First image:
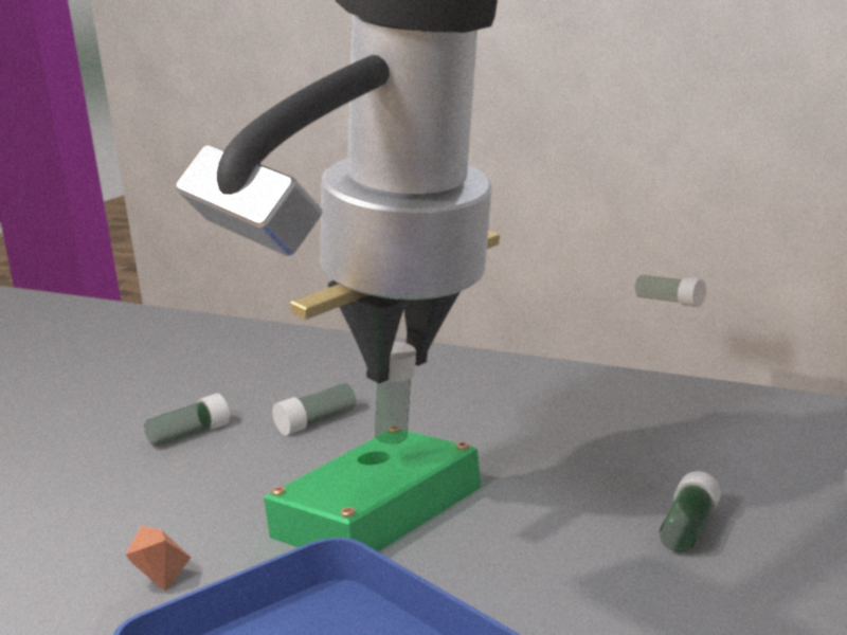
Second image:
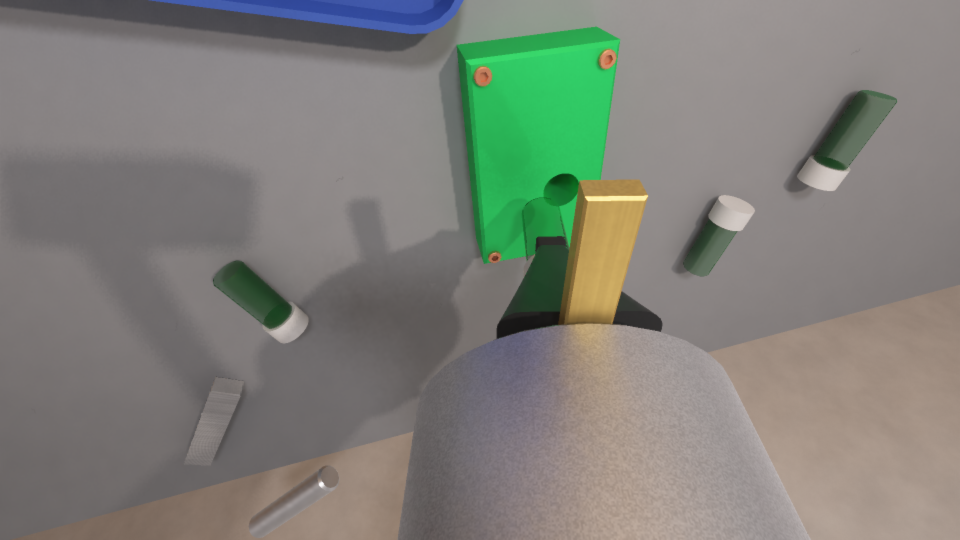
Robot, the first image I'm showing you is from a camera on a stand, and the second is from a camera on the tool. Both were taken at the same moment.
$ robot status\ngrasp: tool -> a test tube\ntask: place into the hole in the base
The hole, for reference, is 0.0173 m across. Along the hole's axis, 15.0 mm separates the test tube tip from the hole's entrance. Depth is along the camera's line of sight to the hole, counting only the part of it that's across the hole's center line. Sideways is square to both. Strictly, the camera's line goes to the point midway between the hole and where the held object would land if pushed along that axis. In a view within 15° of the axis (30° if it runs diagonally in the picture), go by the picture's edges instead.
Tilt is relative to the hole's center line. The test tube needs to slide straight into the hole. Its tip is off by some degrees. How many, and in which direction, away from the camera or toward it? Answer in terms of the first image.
8 degrees, away from the camera.
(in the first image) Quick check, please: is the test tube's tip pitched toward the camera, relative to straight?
No
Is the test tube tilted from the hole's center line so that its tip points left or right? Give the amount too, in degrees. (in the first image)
left, 8°
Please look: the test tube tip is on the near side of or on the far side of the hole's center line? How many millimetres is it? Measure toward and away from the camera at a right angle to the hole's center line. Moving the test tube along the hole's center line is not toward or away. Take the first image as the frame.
near side, 10.4 mm
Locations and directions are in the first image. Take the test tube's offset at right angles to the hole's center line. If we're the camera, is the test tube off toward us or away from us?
toward us
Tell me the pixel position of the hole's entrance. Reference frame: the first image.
(373, 458)
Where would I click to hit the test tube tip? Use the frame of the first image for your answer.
(390, 436)
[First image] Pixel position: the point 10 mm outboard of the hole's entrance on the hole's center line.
(371, 440)
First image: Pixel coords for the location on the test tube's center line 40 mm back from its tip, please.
(394, 366)
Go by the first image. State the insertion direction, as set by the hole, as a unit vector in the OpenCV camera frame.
[0.10, 0.95, 0.30]
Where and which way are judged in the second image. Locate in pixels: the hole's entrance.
(561, 190)
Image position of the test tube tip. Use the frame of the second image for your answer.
(540, 212)
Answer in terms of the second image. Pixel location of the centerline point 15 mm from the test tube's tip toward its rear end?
(544, 233)
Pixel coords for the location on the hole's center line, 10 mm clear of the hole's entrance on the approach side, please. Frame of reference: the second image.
(568, 201)
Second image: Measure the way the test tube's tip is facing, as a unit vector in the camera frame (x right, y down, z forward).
[0.01, -0.68, 0.74]
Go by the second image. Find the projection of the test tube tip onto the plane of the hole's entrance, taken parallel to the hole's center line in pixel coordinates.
(531, 194)
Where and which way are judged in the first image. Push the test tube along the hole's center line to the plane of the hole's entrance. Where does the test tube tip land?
(394, 463)
